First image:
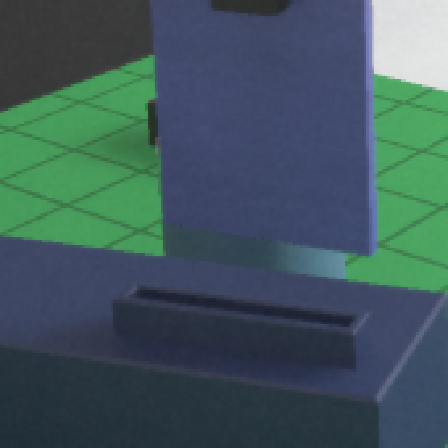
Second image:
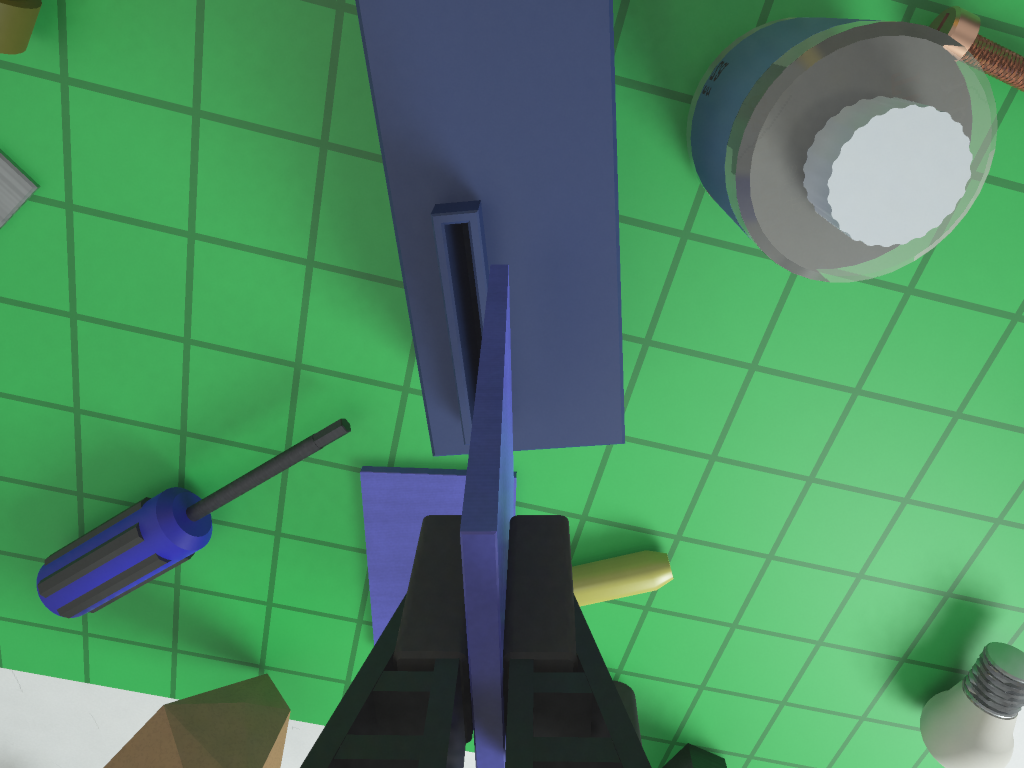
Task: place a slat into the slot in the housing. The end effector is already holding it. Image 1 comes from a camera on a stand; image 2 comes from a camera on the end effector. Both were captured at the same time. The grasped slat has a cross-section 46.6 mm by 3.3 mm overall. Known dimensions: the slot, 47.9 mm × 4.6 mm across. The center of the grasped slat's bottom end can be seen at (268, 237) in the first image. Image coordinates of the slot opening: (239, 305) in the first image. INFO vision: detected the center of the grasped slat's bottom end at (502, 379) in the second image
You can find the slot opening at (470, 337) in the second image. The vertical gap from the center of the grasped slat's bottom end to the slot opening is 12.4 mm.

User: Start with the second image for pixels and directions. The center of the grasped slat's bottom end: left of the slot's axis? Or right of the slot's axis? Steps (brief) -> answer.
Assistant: Tip at (502, 379), slot at (470, 337)
Gap along the axis ≈ 12.4 mm
Pushed straight in, it lands at (504, 352)
Its miss has a component of 36.1 px right
Scale that way ≈ 4.77 px/mm
Offset = 36.1 / 4.77 = 7.6 mm
Answer: Right

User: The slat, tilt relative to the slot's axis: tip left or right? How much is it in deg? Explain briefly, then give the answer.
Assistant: Tip at (502, 379)
50 mm back along its center line: (495, 547)
If it were straight, that would be at (490, 546)
The difference has a component of 4.8 px right
At about 7.4 px/mm, that's 4.8 / 7.4 = 0.6 mm
Its tail end leans asin(0.6 / 50) = 1° that way, so its tip points left
Answer: Left, 1°

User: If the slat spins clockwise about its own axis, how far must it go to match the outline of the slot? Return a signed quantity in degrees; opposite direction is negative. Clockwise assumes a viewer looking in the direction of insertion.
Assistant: -4

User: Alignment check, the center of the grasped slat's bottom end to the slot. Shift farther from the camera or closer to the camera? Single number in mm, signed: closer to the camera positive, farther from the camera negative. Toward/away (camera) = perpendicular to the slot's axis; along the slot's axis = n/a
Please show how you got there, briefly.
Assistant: The second image: tip at (502, 379), slot at (470, 337)
The first image: tip at (268, 237), slot at (239, 305)
Let g be the gap along the axis, d the offset away from the second image's camera, and s the offset to the right in the second image
s ≈ 7.6 mm
In the second image it looks 6.8 mm out along the axis: 0.41 g + 0.91 d - 0.05 s = 6.8
In the first image it looks 13.1 mm out along the axis: 0.89 g - 0.28 d + 0.36 s = 13.1
Solving: g = 12.4 mm, d = 2.3 mm
Answer: +2.3
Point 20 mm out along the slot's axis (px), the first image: (234, 214)
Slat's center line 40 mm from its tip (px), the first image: (260, 49)
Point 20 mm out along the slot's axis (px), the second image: (462, 381)
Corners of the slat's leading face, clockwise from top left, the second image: (490, 264), (508, 264), (513, 477), (498, 478)
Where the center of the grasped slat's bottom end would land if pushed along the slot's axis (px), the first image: (271, 292)

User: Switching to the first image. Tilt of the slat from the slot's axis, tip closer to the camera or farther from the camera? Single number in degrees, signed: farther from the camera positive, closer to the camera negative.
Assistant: -1
